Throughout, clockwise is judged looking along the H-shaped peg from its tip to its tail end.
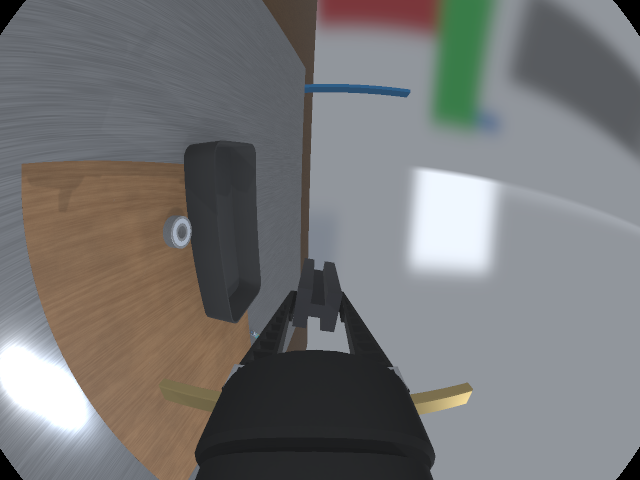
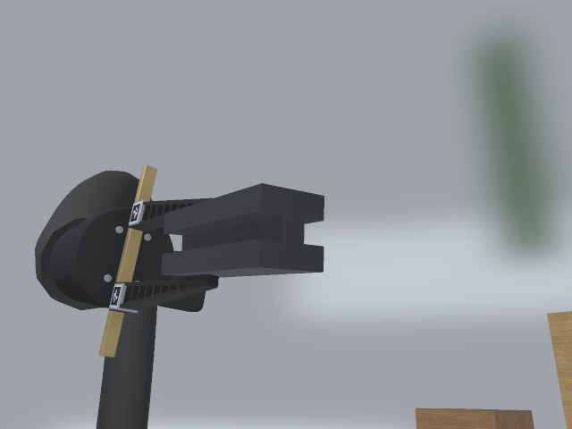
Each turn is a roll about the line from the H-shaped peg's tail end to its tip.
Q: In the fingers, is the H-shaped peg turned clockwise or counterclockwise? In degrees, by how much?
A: 9 degrees counterclockwise

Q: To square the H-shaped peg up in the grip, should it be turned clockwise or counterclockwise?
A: Clockwise
